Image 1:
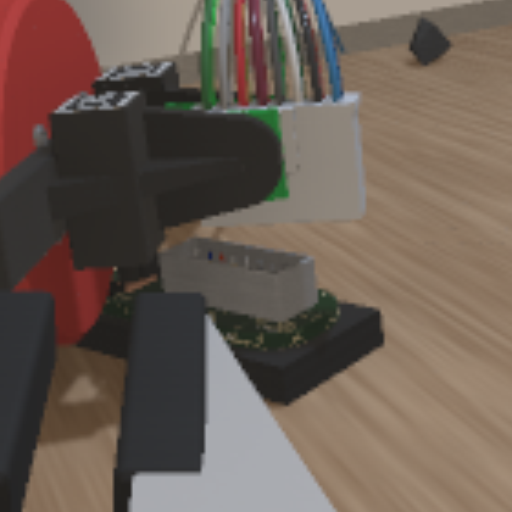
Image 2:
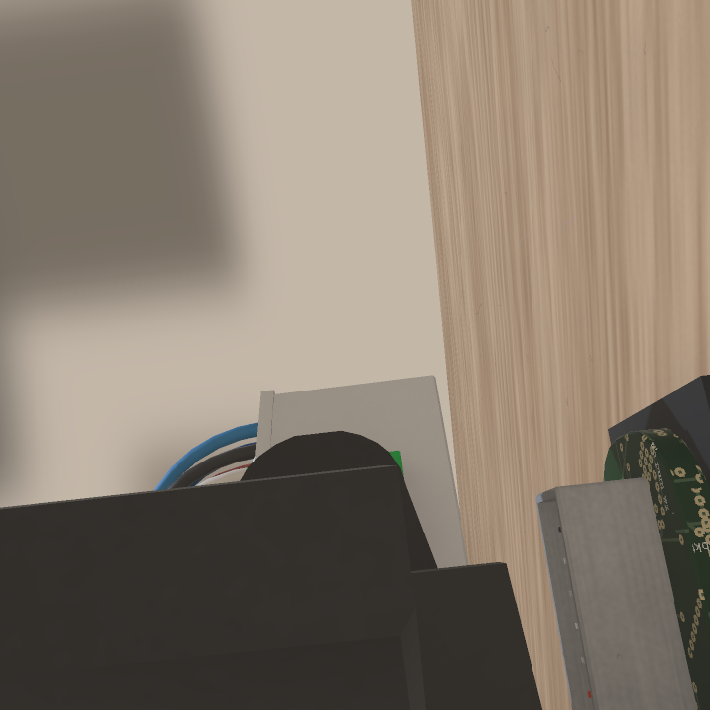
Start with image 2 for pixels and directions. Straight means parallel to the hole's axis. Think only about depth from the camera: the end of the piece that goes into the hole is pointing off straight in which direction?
Toward the camera

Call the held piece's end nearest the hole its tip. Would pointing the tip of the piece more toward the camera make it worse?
Yes

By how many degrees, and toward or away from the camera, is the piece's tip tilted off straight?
2 degrees, toward the camera.

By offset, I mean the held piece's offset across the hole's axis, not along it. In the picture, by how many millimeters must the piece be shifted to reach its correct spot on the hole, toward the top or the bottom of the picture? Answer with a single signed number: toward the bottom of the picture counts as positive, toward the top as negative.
+20.2 mm

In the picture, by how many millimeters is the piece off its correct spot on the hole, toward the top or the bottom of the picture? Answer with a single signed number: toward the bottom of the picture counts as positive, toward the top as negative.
-20.2 mm

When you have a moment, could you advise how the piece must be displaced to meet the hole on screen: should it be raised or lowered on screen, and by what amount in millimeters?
Lowered, 20.2 mm
